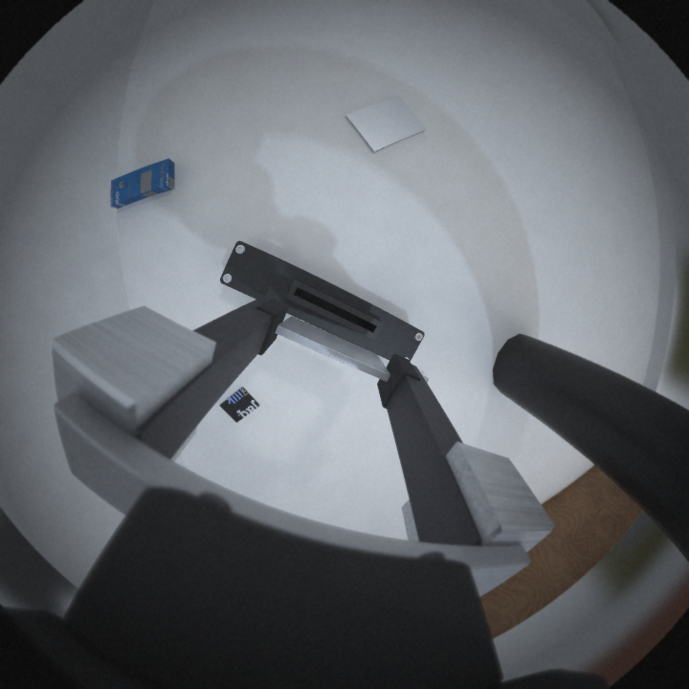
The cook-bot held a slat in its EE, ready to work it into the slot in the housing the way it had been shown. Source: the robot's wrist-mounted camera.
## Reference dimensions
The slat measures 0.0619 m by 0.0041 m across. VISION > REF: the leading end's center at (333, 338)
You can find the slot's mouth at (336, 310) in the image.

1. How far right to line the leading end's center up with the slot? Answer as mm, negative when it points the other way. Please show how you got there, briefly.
Leading end at (333, 338), slot at (336, 310)
Gap along the axis ≈ 15.8 mm
Pushed straight in, it lands at (330, 332)
Its miss has a component of 6.1 px left
Scale that way ≈ 1.41 px/mm
Offset = 6.1 / 1.41 = 4.3 mm
So: 4.3

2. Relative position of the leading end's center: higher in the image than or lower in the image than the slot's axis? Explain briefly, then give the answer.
Leading end at (333, 338), slot at (336, 310)
Gap along the axis ≈ 15.8 mm
Pushed straight in, it lands at (330, 332)
Its miss has a component of 21.4 px down in the image
Scale that way ≈ 1.39 px/mm
Offset = 21.4 / 1.39 = 15.4 mm
So: lower

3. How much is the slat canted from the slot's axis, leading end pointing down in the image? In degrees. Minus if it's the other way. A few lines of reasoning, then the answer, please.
Leading end at (333, 338)
30 mm back along its center line: (333, 348)
If it were straight, that would be at (340, 352)
The difference has a component of 4.1 px up in the image
At about 1.75 px/mm, that's 4.1 / 1.75 = 2.3 mm
Its tail end leans asin(2.3 / 30) = 4° that way, so its leading end points down in the image
So: 4

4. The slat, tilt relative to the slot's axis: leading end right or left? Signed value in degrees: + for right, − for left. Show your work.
Leading end at (333, 338)
30 mm back along its center line: (333, 348)
If it were straight, that would be at (340, 352)
The difference has a component of 6.9 px left
At about 1.82 px/mm, that's 6.9 / 1.82 = 3.8 mm
Its tail end leans asin(3.8 / 30) = 7° that way, so its leading end points right
So: 7

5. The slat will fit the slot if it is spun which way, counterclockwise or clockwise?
clockwise

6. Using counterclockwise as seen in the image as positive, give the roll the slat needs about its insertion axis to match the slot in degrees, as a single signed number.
-2

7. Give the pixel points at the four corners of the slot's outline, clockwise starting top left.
(297, 287), (376, 326), (373, 333), (293, 294)

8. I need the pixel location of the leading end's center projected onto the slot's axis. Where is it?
(340, 314)
